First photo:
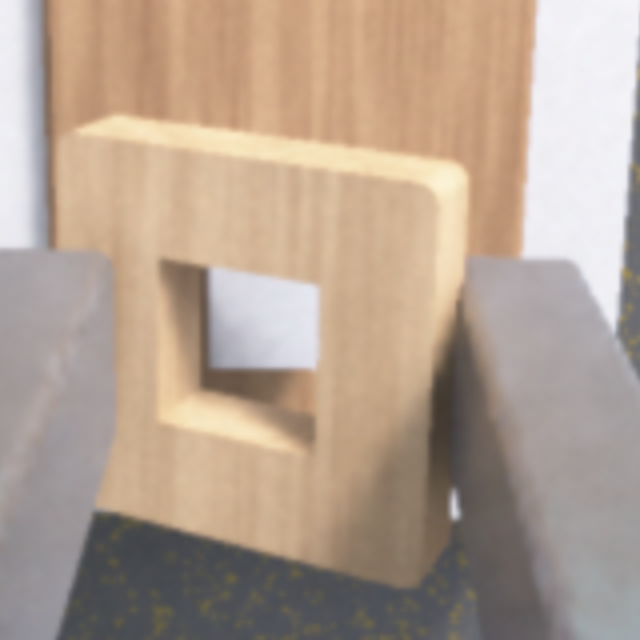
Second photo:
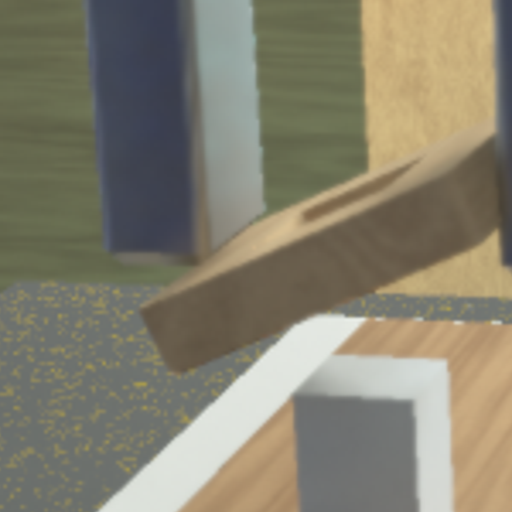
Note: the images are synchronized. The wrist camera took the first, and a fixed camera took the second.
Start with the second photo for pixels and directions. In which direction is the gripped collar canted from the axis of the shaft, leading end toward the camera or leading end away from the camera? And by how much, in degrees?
Toward, 9°

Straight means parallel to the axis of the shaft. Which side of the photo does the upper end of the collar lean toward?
The left.

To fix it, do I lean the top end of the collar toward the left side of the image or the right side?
Right side

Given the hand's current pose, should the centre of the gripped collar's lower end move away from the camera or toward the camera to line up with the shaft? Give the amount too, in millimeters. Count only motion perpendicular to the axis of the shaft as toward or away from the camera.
Toward, 2.0 mm

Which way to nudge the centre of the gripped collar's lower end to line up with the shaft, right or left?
Left

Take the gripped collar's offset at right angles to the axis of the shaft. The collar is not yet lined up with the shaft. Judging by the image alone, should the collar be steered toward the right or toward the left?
Toward the left
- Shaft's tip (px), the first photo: (275, 308)
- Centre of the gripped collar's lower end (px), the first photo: (273, 327)
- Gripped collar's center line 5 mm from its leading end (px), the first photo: (243, 350)
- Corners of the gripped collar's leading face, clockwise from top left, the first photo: (104, 112), (470, 162), (451, 551), (108, 464)
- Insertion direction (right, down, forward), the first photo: [-0.01, -0.25, 0.97]
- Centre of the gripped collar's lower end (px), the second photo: (374, 266)
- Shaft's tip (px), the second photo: (371, 376)
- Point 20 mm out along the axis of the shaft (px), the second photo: (360, 146)
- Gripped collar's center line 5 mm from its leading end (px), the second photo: (348, 214)
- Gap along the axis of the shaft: 9.1 mm
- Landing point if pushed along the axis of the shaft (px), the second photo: (378, 368)
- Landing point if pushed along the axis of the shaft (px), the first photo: (276, 283)

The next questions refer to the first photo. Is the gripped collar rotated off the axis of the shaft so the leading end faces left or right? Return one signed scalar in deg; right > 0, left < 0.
+25

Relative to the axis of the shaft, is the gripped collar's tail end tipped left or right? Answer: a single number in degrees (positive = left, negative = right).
+25
